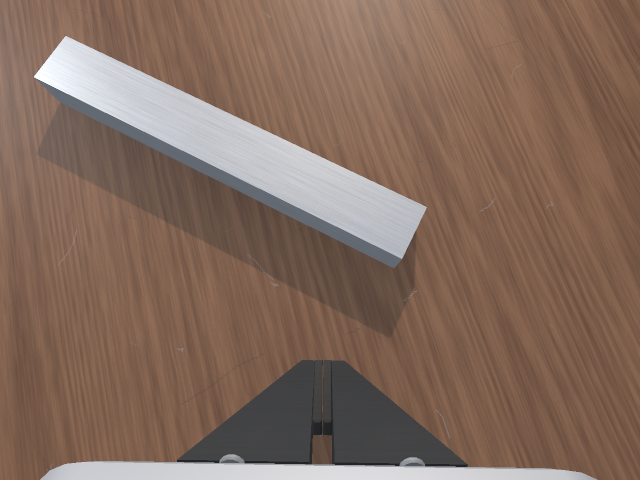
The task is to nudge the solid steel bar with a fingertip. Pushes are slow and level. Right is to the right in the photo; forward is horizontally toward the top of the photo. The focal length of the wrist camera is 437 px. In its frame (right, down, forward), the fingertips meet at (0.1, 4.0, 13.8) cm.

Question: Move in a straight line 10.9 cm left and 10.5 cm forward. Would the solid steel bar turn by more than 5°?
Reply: No
